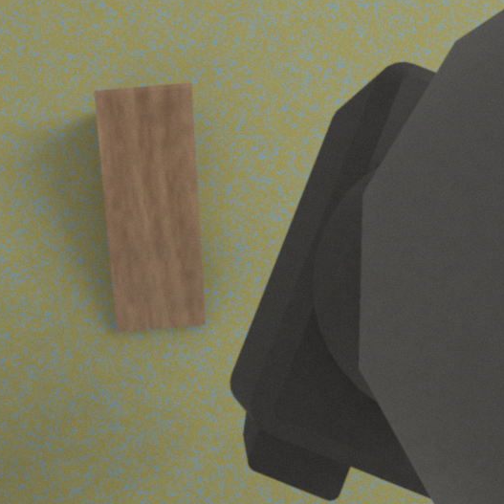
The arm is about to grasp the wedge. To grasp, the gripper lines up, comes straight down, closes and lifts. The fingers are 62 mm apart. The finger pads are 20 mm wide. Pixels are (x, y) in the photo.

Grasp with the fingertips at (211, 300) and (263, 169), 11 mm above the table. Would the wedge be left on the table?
Yes.
